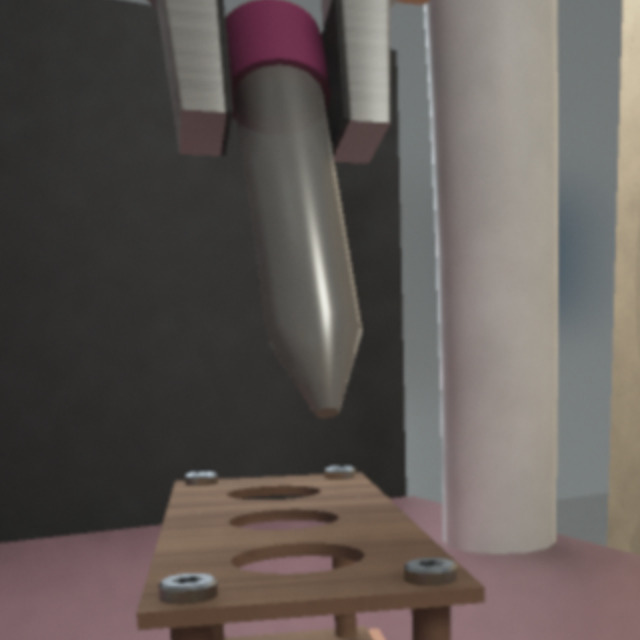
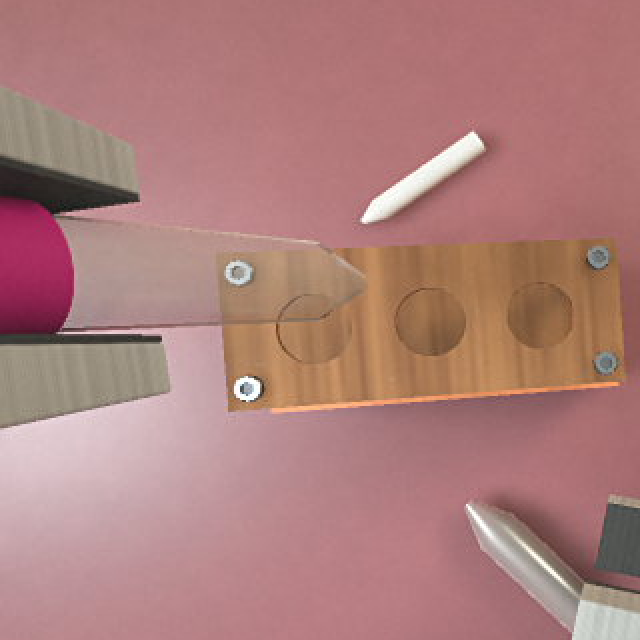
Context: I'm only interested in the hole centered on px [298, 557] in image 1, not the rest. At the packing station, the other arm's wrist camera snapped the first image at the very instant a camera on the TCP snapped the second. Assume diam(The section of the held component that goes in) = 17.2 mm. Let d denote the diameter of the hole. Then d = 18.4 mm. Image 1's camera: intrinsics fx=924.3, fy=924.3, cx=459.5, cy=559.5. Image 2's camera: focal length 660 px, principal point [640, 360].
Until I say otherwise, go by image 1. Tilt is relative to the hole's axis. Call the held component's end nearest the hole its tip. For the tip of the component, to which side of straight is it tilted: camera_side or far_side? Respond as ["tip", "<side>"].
["tip", "camera_side"]

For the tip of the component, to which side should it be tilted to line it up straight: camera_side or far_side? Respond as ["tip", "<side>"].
["tip", "far_side"]

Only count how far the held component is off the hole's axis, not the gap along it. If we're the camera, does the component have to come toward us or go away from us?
toward us

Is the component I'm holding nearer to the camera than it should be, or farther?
It's farther than it should be.

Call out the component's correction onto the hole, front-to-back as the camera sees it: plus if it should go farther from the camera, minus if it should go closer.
-43.1 mm

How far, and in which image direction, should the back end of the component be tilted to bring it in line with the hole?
5° to the right

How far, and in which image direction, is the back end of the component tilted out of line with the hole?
5° to the left

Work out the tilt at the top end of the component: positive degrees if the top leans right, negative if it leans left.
-5°

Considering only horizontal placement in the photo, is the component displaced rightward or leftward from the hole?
It's displaced rightward.

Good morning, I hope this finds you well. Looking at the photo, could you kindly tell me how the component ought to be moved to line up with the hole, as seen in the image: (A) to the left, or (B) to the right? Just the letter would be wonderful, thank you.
A
